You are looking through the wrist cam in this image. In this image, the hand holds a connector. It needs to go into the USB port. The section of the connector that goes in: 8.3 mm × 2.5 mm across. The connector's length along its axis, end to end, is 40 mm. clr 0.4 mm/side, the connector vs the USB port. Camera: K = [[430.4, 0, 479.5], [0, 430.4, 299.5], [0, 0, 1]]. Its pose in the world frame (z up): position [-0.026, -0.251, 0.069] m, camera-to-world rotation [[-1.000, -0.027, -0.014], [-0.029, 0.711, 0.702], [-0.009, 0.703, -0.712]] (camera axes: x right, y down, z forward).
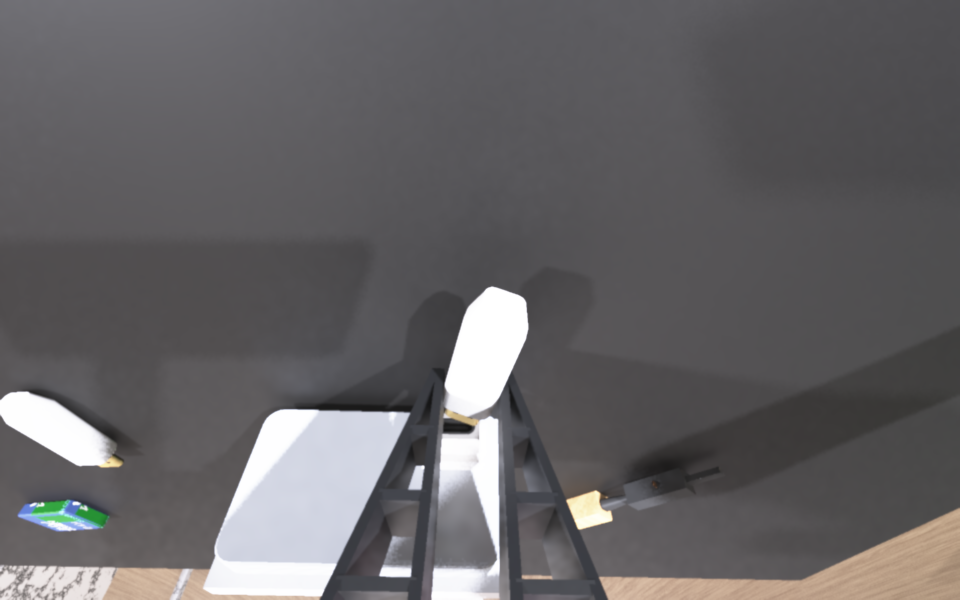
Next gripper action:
Swing the connector's tail end 10.8° to the left, pivoting on its tip. Turn it 14.1° anticlockwise, as seen from its tail end. Shift the connector 1.7 mm to the left and 1.3 mm further from the camera. Then push it straight in.
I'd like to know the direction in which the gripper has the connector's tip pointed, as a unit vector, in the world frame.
[0.19, 0.98, 0.00]
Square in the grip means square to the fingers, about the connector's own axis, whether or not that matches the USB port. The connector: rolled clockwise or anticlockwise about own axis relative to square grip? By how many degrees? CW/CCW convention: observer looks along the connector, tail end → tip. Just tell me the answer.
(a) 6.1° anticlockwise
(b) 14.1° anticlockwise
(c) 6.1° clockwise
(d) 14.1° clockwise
d
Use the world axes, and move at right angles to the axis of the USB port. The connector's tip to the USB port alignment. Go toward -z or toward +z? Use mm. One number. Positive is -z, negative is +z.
1.2
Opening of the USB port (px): (454, 426)
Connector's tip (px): (461, 417)
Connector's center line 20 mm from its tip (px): (479, 367)
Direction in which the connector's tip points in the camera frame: [-0.22, 0.70, 0.69]
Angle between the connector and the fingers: 90.2°
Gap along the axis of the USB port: 6.5 mm
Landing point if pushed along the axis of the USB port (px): (461, 430)
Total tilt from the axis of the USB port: 10.8°
